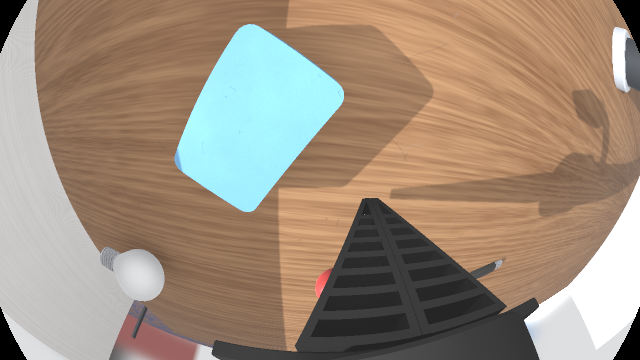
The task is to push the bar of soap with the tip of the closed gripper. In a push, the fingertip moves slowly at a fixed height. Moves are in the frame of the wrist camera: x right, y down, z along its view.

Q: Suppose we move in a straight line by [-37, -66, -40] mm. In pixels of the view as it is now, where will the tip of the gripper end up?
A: [305, 64]

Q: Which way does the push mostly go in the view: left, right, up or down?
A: up

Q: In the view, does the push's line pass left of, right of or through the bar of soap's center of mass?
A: Right of it

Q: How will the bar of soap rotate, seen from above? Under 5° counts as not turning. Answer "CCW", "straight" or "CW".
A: CCW

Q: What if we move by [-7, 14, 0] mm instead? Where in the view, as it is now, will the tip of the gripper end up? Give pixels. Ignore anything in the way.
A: [358, 227]
